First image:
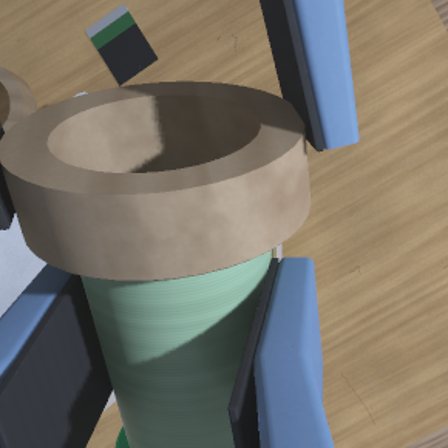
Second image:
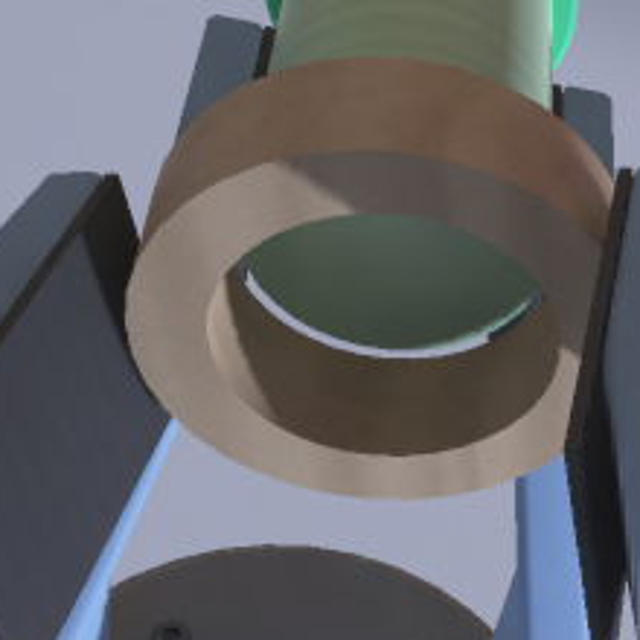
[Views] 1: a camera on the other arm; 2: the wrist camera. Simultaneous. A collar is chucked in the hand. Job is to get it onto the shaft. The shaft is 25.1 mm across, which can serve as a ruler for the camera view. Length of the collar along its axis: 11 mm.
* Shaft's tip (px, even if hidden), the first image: [172, 231]
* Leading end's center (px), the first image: [171, 210]
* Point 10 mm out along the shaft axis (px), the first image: [158, 161]
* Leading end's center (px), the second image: [397, 246]
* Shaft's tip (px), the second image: [397, 243]
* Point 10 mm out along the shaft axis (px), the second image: [388, 329]
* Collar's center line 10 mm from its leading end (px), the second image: [389, 334]
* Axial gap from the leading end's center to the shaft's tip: 2.3 mm
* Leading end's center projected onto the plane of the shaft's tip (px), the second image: [399, 227]
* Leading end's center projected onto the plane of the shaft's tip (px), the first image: [174, 225]

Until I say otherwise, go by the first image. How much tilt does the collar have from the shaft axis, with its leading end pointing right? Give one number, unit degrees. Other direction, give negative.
0

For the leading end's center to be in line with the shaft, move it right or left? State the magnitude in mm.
Left, 0.5 mm

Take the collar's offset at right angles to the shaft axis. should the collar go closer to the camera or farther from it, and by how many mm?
closer to the camera, 1.7 mm

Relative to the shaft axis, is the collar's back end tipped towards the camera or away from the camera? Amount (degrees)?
0 degrees
